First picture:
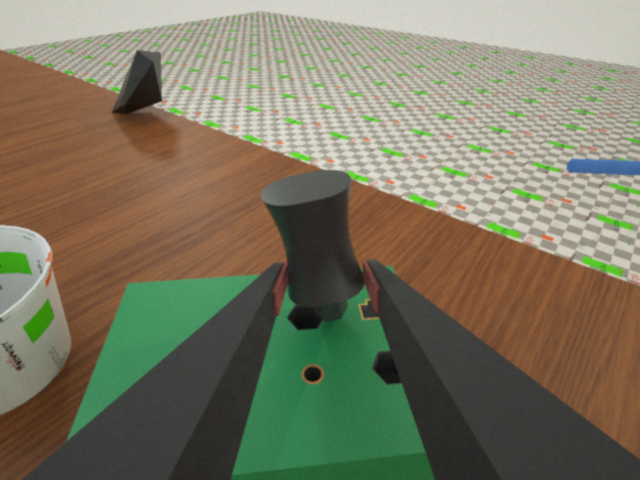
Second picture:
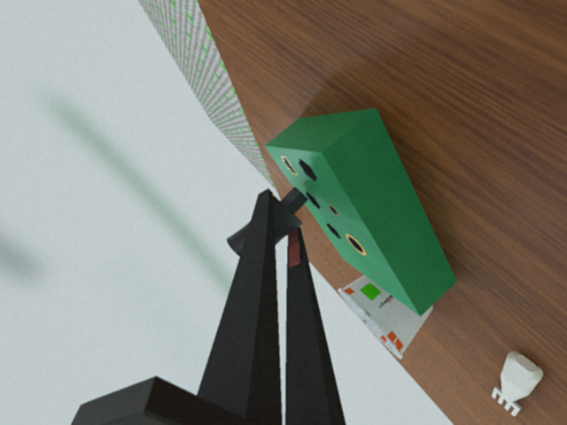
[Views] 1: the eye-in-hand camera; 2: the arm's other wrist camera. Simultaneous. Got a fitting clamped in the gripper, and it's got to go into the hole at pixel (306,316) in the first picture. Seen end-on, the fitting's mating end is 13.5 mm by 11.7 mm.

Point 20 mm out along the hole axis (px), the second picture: (289, 219)
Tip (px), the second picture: (301, 193)
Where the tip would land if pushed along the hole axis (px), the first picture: (331, 317)
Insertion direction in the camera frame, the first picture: [-0.02, 0.78, 0.62]
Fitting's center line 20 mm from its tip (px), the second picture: (280, 215)
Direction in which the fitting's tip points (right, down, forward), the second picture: [0.69, -0.72, -0.06]

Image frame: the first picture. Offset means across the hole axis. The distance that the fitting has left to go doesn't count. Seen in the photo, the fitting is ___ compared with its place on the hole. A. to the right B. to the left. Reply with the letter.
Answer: A

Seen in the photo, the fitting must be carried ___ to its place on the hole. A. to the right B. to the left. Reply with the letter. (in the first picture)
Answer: B
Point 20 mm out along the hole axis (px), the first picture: (305, 279)

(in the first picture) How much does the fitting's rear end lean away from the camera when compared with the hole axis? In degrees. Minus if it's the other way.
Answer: 5

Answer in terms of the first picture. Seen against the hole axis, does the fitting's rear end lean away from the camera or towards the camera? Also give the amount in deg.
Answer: Away, 5°
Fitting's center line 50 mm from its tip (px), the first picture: (308, 197)
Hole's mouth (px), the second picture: (312, 200)

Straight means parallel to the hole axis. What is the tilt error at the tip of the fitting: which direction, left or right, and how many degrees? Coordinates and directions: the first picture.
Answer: Right, 10°

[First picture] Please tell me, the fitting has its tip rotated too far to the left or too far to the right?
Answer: Too far to the right.
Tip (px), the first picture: (331, 310)
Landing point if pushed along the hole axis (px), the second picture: (306, 189)

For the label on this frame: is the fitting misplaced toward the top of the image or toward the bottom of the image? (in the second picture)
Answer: Top

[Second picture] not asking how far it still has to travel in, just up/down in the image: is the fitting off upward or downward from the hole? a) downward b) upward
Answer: b
